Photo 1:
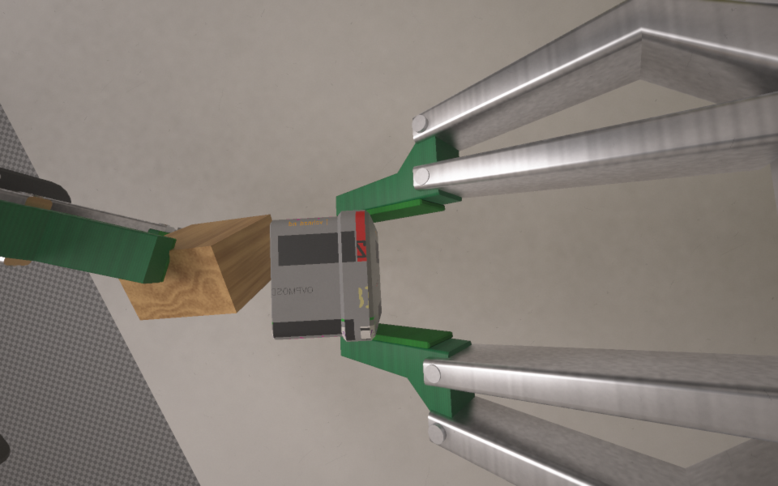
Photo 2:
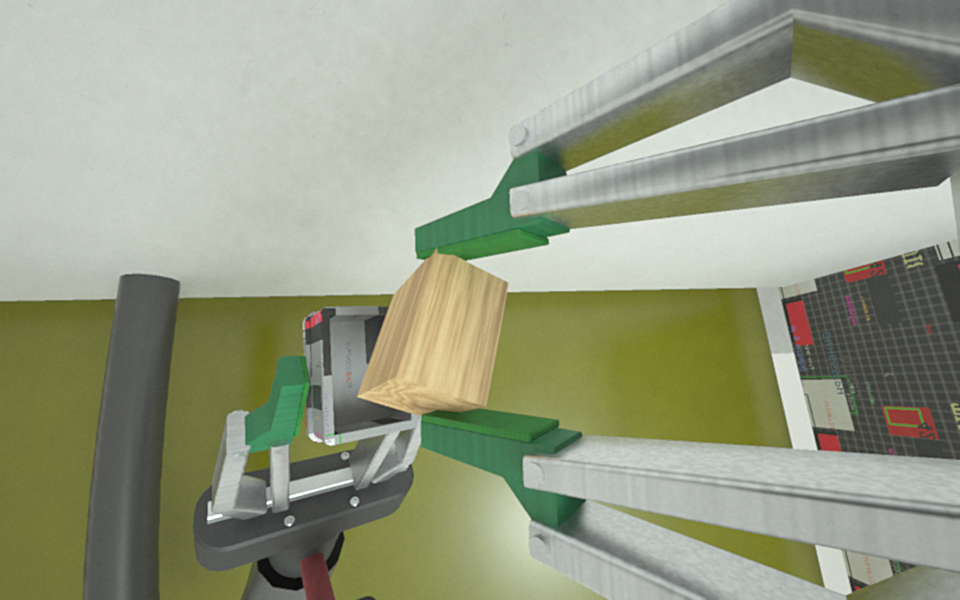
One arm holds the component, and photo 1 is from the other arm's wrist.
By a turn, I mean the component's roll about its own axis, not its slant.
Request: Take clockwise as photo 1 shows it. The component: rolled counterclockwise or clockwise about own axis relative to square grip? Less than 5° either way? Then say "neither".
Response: counterclockwise
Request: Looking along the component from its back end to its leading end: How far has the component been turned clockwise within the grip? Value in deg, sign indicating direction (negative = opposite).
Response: 24
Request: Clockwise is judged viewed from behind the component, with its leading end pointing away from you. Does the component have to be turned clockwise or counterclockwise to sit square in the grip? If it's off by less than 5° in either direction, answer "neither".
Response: counterclockwise
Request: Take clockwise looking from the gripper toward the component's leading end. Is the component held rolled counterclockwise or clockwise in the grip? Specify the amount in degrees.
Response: clockwise, 24°
